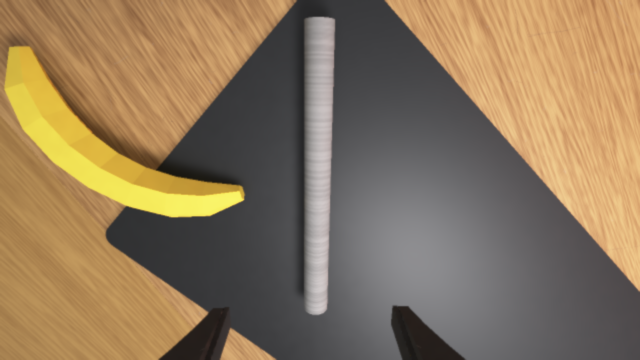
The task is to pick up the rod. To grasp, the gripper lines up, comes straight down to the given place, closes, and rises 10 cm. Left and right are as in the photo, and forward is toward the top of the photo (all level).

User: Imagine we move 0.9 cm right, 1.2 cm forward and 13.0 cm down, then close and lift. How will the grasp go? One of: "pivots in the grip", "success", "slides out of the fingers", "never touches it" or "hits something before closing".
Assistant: success

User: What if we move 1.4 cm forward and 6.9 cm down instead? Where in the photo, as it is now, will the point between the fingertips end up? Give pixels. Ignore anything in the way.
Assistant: (311, 192)

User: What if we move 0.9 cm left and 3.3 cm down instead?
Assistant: (288, 257)

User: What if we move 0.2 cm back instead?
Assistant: (311, 319)

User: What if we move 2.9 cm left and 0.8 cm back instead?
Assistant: (217, 337)
